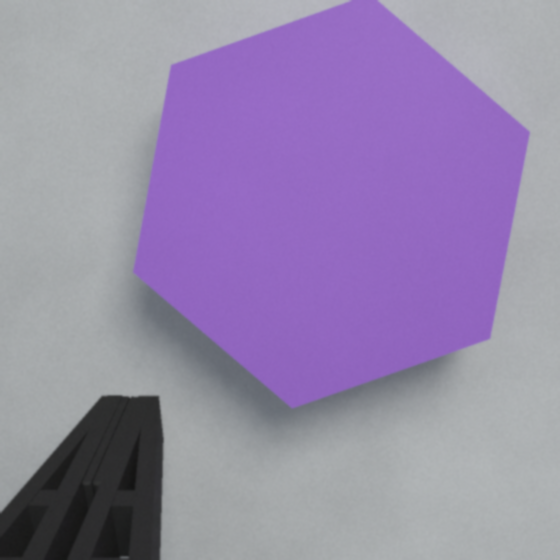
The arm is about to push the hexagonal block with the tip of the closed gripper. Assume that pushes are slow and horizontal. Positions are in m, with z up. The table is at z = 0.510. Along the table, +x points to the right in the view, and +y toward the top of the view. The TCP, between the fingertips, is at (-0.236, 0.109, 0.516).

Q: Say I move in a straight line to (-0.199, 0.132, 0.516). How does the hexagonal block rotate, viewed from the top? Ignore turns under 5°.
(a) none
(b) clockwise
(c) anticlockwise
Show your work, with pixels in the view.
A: The push goes from (133, 417) to (304, 311).
In the view, it goes mostly right.
The center of mass is at (327, 206).
The push's line passes below the center of mass.
Pushing right, below the center of mass, turns it counterclockwise.
Answer: c
